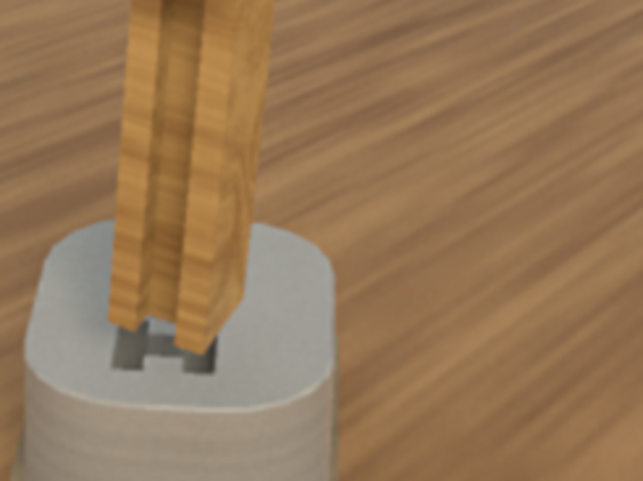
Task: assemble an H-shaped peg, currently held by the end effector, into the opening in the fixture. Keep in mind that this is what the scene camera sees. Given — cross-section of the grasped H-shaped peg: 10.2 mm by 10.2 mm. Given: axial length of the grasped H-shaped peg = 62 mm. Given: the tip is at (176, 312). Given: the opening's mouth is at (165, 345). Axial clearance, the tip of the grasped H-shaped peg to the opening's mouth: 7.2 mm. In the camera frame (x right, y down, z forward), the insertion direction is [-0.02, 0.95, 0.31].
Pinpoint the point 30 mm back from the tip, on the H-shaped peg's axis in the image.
(199, 53)

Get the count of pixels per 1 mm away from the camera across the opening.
4.9

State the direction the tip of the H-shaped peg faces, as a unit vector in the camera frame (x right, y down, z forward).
[-0.07, 0.89, 0.45]

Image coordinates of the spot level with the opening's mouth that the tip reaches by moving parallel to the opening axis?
(174, 377)

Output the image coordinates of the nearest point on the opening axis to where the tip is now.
(167, 281)

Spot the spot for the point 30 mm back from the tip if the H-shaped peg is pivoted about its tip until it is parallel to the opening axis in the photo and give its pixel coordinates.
(182, 31)

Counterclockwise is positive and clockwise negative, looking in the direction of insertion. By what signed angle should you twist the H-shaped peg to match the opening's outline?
+20°

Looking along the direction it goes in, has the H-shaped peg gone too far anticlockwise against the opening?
No

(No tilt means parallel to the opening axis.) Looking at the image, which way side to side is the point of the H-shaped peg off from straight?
Left

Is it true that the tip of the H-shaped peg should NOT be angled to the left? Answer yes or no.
yes

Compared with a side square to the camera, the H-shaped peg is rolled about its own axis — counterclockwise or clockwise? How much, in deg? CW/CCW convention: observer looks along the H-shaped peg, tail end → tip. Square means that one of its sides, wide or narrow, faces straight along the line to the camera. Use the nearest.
Clockwise, 21°

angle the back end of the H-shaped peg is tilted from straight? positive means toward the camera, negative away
+8°

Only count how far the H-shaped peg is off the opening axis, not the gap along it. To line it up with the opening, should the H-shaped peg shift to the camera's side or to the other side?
the other side

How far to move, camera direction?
6.3 mm away from the camera.
